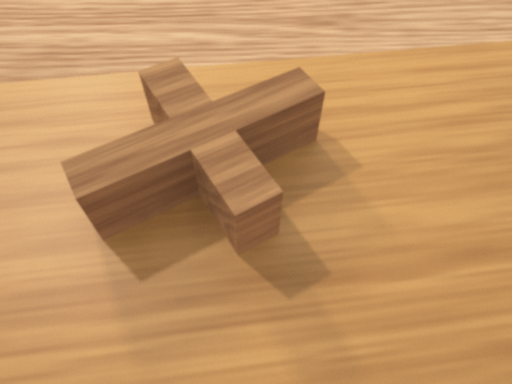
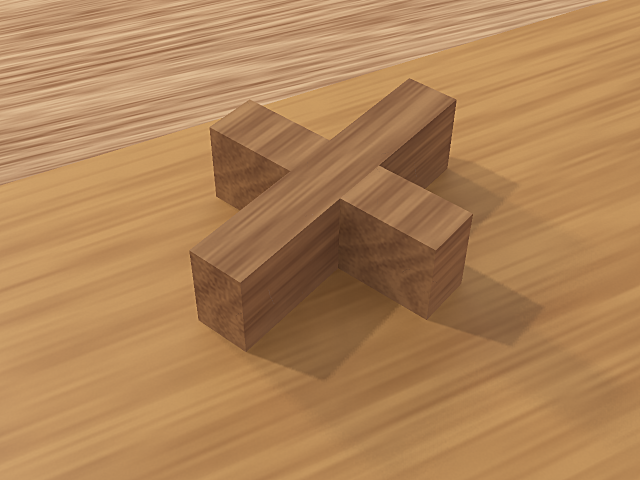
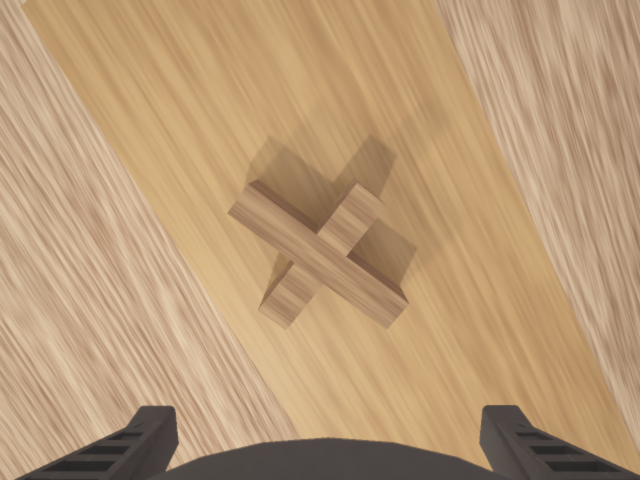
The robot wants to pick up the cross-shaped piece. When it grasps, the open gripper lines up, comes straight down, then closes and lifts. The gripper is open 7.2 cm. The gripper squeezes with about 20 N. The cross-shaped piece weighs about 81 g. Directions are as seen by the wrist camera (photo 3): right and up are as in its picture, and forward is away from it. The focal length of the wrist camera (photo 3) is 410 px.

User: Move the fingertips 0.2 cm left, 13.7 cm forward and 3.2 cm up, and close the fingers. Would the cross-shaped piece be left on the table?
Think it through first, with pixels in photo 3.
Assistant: Open fingertips: [257, 262] and [383, 261]
Their height above the table: 3.7 cm
Way in: clear.
Between the pads: nothing. They close 0.4 cm short of it.
Answer: Yes.

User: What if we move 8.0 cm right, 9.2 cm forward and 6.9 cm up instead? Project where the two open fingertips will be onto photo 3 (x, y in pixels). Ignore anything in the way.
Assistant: [417, 186] and [574, 185]

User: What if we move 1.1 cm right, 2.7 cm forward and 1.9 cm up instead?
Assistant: [243, 322] and [479, 321]

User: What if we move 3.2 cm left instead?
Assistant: [44, 425] and [344, 425]

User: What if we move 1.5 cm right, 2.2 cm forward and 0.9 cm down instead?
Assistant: [255, 421] and [502, 420]
